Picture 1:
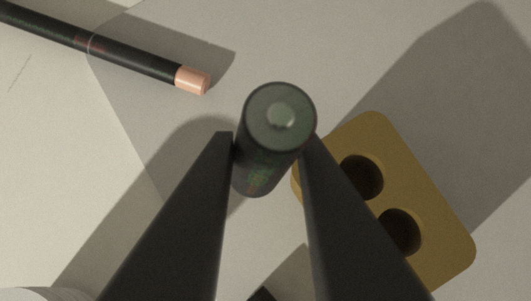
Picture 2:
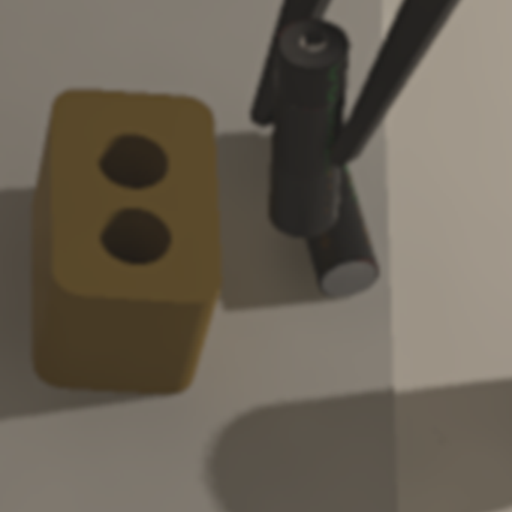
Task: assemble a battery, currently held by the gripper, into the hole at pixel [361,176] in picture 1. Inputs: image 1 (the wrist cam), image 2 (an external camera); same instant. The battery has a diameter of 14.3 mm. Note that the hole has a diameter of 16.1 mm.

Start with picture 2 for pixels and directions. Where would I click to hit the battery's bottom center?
(302, 213)
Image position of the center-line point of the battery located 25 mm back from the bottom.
(307, 131)
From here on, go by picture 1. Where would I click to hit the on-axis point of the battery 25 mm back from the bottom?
(264, 149)
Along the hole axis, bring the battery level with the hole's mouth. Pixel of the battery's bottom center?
(258, 185)
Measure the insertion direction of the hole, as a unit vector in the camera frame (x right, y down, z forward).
[0.03, 0.19, 0.98]
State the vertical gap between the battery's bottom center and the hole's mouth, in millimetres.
30.0
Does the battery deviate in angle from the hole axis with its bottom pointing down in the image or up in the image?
down
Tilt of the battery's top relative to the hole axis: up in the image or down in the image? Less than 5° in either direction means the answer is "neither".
neither
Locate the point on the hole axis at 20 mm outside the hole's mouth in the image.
(371, 166)
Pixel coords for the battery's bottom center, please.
(253, 172)
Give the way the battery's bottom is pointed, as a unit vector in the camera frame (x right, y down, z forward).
[-0.12, 0.24, 0.96]
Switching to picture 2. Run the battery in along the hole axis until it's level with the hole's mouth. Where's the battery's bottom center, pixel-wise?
(274, 301)
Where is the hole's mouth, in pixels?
(135, 236)
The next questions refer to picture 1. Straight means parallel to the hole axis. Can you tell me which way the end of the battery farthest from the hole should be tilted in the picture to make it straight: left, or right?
Left
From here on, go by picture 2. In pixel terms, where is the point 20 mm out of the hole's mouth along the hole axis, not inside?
(149, 177)
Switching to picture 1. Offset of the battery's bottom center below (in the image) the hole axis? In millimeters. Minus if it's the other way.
3.0
